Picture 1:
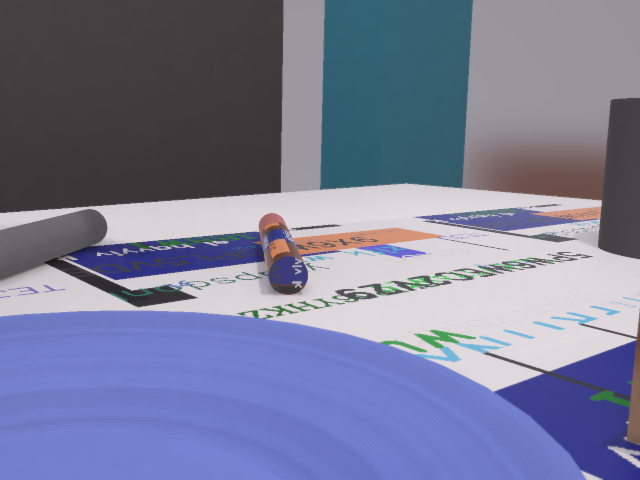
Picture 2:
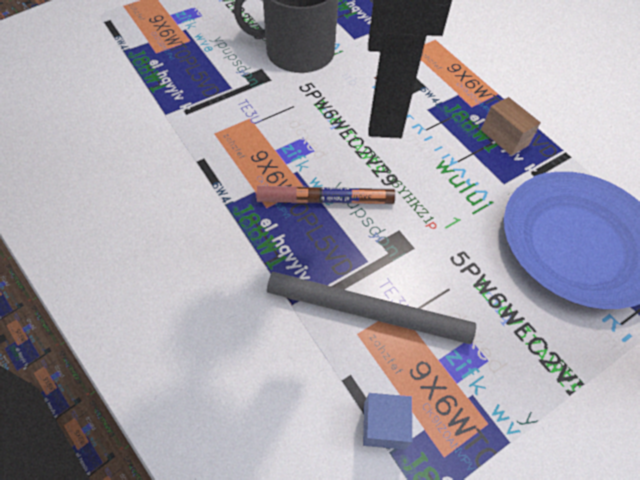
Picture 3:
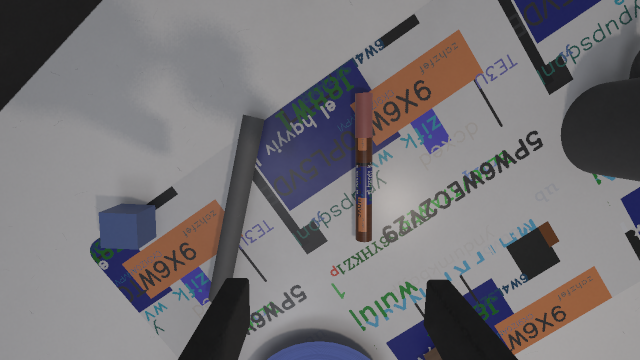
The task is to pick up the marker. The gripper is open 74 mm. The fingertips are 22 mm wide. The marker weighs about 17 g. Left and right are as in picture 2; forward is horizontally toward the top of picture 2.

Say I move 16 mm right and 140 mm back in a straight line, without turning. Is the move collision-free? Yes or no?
Yes
